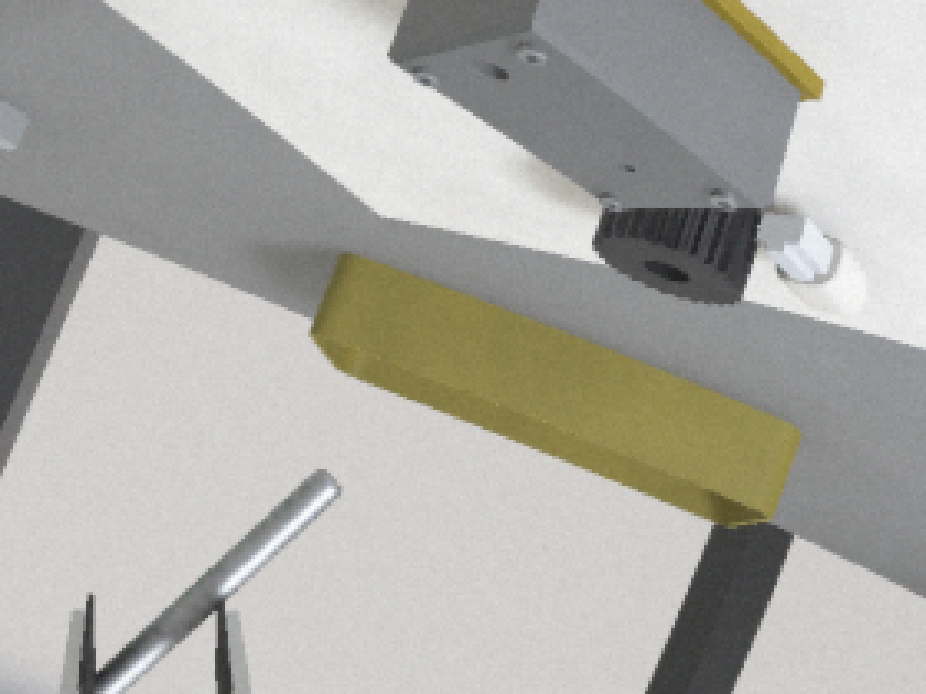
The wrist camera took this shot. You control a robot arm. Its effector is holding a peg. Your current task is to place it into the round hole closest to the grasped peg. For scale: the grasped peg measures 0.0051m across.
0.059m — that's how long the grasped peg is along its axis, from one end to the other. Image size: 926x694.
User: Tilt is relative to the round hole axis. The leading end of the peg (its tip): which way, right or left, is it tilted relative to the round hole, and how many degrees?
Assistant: Right, 24°
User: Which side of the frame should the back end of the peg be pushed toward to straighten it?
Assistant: Right
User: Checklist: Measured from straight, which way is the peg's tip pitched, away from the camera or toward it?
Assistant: The tip is pitched 6° toward the camera.
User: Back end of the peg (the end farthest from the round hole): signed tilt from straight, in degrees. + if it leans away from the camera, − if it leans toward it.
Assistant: 6°
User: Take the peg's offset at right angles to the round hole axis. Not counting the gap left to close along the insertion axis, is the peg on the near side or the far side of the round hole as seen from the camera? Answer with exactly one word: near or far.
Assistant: near
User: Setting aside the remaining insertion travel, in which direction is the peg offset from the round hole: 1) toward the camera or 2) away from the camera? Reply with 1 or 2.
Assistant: 1
